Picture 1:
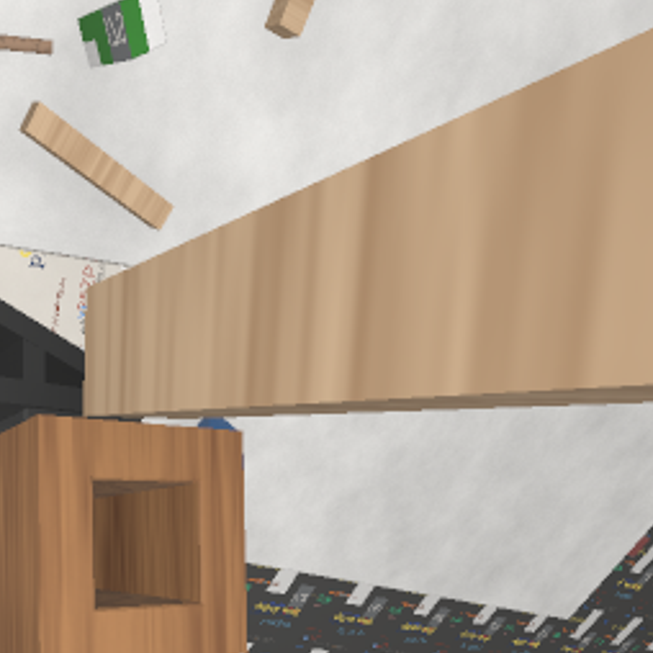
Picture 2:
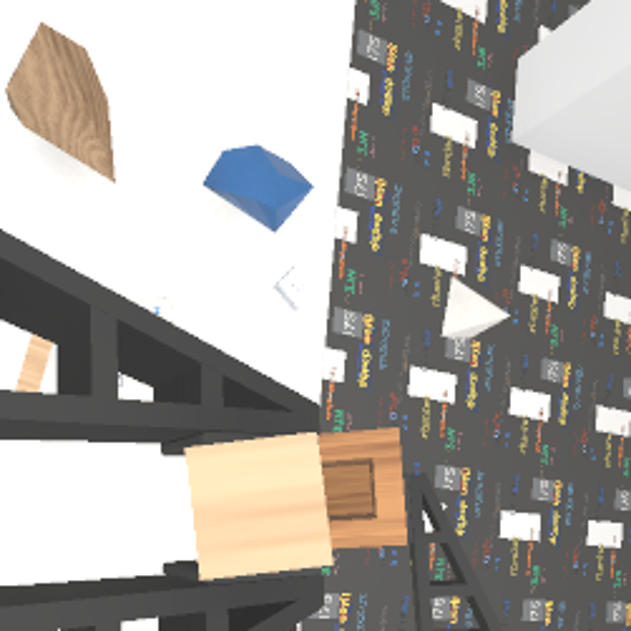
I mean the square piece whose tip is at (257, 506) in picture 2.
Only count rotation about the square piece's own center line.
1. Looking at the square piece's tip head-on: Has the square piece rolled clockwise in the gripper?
yes
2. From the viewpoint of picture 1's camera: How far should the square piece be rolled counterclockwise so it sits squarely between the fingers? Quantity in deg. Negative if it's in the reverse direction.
-5
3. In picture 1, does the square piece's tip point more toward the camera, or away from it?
away
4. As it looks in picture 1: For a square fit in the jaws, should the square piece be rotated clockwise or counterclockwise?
clockwise
